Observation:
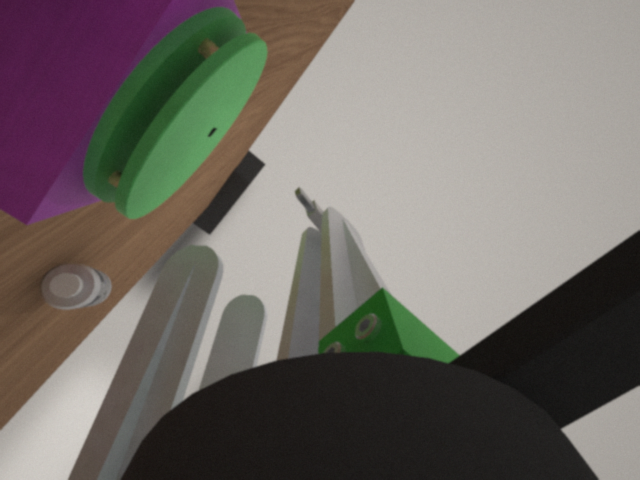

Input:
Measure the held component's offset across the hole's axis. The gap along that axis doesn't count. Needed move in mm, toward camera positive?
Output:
-12.3 mm
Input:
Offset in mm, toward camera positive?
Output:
12.3 mm
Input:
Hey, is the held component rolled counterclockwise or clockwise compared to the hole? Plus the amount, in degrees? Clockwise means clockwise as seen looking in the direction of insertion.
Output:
Hard to tell from this view: somewhere between 2.0 degrees counterclockwise and 30.0 degrees counterclockwise. I'd look again from closer, or from another side.
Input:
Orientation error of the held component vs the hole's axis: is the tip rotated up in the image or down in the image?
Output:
Up
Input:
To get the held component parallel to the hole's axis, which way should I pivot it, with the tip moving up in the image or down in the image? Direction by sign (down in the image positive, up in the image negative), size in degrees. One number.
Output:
10.1
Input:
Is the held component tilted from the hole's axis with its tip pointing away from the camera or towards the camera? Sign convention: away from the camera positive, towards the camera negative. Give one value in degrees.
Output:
-19.2
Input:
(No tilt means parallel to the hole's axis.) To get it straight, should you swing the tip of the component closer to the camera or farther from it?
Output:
farther
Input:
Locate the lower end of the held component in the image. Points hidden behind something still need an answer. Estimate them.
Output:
[297, 191]
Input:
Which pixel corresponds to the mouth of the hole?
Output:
[212, 132]
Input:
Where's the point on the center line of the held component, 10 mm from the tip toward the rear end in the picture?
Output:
[310, 207]
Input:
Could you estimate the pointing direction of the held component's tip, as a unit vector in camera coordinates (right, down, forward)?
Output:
[-0.54, -0.62, -0.57]
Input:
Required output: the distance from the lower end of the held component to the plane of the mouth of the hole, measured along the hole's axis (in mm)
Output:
42.9
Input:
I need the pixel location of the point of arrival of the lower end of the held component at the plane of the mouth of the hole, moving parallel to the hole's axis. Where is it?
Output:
[212, 121]
